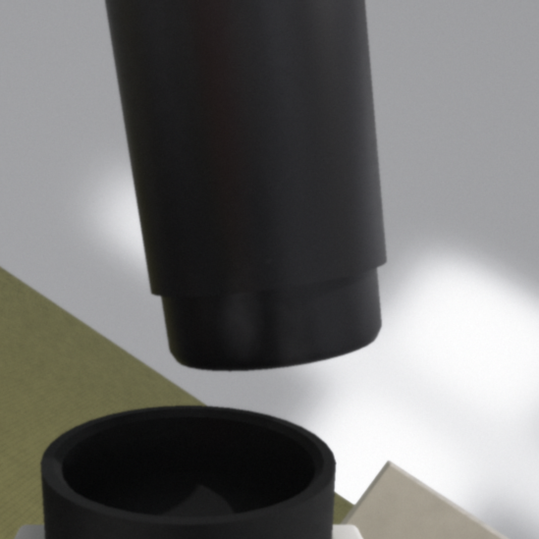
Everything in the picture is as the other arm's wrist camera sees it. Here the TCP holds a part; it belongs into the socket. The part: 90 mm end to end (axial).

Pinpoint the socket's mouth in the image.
(188, 452)
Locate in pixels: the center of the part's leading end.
(274, 344)
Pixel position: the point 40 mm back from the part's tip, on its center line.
(239, 55)
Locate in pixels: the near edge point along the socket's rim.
(177, 512)
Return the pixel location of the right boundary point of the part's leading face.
(375, 331)
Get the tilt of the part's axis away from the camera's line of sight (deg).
78°
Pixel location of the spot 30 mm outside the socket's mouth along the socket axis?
(188, 219)
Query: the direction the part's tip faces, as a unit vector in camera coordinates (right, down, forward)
[0.14, 0.97, 0.21]
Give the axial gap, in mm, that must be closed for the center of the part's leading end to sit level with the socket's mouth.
11 mm
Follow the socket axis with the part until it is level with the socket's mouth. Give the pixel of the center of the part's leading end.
(272, 416)
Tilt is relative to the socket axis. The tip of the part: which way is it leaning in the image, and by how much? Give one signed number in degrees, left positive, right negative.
-8°
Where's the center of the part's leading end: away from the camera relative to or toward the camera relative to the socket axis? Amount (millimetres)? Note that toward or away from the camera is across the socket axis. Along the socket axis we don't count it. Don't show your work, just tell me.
away, 15 mm
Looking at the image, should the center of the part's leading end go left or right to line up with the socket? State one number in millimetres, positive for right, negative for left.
-12
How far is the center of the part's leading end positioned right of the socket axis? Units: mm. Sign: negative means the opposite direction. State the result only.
12
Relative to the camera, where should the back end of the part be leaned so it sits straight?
Toward the camera
